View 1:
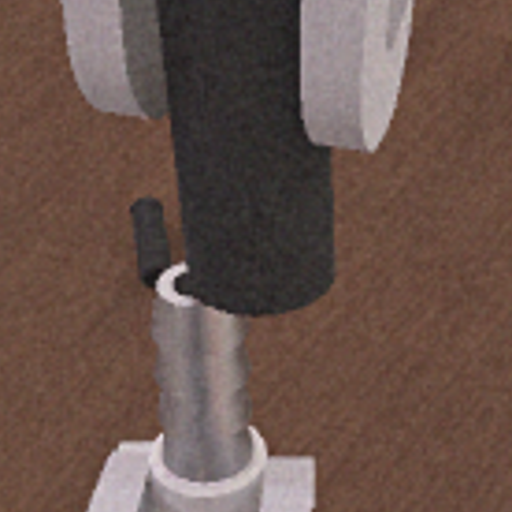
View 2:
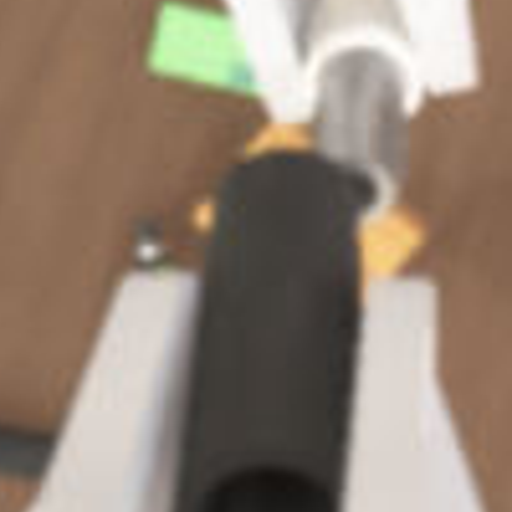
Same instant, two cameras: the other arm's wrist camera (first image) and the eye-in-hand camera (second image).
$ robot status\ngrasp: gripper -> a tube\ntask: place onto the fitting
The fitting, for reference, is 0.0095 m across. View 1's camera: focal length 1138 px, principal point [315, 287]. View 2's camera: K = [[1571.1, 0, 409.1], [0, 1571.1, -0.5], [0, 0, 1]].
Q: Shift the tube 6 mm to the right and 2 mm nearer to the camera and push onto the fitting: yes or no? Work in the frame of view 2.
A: No. Tilt the tube's back end 3 degrees to the left, pivoting on its leading end. Then make that move, and guide it straight on.

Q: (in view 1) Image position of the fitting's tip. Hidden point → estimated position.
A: [197, 283]

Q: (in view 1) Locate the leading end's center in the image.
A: [262, 277]

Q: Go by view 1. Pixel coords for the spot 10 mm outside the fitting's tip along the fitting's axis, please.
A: [192, 187]

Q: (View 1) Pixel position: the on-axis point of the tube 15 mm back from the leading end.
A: [251, 123]

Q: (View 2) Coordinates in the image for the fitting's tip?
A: [353, 192]

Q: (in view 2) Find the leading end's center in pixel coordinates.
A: [286, 208]

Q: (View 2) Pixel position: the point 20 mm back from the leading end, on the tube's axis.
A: [278, 351]

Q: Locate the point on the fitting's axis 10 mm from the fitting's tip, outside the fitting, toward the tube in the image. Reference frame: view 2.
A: [348, 256]

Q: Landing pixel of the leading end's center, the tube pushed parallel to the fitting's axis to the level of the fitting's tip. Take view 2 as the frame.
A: [287, 201]

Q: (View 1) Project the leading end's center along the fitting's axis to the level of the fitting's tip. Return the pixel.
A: [262, 288]
